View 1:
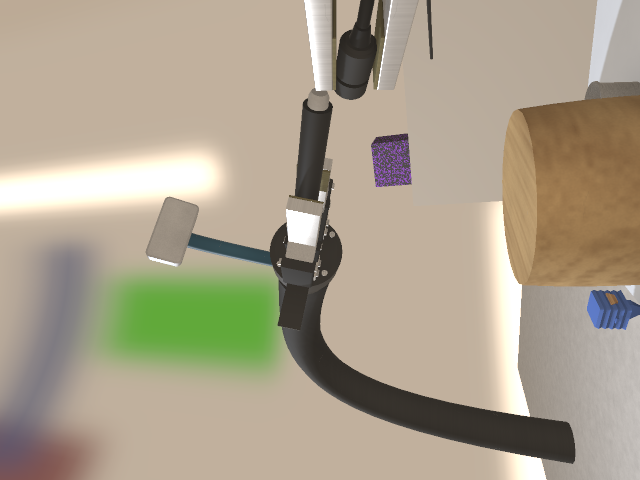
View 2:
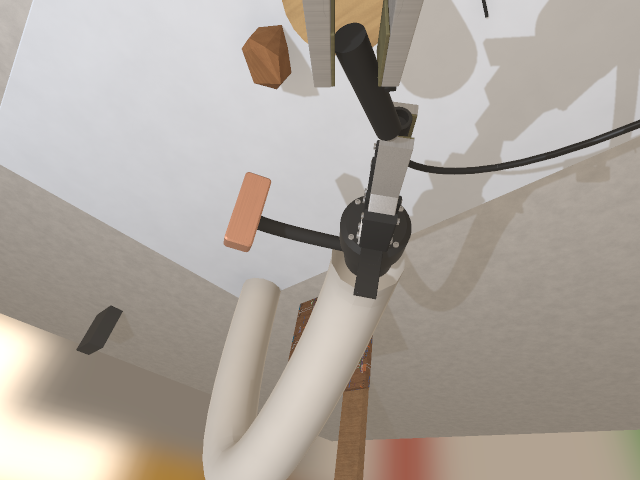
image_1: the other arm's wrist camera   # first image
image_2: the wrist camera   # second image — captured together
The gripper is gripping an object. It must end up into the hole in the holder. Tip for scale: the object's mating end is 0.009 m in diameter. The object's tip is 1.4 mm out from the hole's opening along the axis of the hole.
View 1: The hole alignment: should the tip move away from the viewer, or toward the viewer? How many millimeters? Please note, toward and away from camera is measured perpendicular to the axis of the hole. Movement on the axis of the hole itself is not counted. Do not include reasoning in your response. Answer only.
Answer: 4.2 mm away
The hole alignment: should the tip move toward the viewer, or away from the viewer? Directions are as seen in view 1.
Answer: away
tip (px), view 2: [391, 135]
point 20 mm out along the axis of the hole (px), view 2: [405, 92]
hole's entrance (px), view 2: [399, 117]
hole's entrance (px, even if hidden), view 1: [349, 86]
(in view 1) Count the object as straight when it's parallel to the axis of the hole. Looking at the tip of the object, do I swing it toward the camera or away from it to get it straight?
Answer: Toward
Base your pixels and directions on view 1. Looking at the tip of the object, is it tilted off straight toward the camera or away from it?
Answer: Away
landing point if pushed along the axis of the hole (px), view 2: [390, 137]
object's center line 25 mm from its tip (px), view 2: [378, 106]
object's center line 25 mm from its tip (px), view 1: [313, 140]
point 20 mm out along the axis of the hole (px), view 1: [342, 116]
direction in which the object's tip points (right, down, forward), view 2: [0.39, 0.31, 0.86]
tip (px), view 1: [319, 91]
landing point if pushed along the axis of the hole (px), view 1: [319, 89]
